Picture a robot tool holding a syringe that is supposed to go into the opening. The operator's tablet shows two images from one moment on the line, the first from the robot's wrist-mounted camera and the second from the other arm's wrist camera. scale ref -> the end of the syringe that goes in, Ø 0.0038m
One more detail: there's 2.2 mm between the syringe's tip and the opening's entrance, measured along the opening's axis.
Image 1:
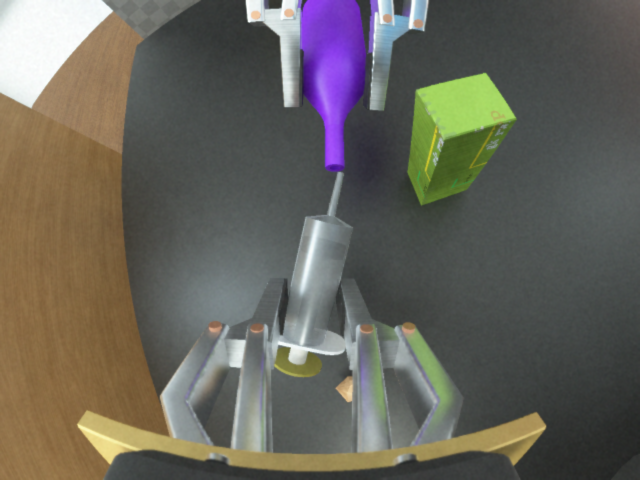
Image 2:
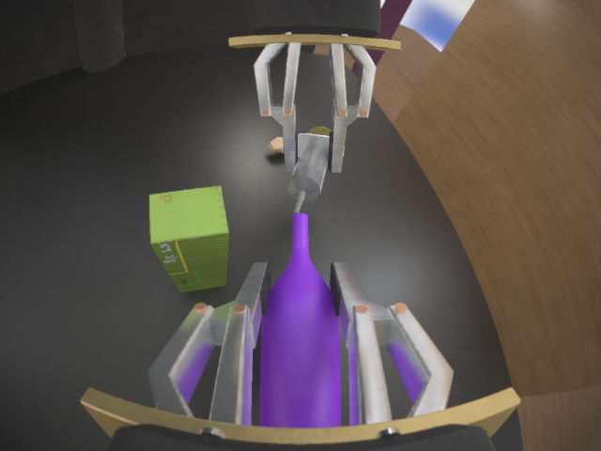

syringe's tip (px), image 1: (340, 172)
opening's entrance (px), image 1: (334, 167)
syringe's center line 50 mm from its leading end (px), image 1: (316, 278)
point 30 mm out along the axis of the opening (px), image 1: (335, 232)
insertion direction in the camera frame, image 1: [0.01, -0.99, 0.15]
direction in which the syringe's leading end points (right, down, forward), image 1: [0.22, -0.97, -0.11]
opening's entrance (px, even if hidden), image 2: (300, 216)
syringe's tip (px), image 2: (295, 213)
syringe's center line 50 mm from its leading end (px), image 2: (311, 168)
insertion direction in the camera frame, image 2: [0.00, 0.88, -0.48]
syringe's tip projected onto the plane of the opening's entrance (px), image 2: (295, 216)
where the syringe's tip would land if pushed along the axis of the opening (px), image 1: (340, 168)
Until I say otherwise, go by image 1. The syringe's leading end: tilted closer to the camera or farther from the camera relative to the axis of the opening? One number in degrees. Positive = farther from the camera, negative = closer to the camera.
-14
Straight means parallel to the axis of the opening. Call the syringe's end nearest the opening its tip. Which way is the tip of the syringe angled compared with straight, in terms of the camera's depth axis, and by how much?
Toward the camera, 14°
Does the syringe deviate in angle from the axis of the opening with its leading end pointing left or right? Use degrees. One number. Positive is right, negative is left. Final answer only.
14
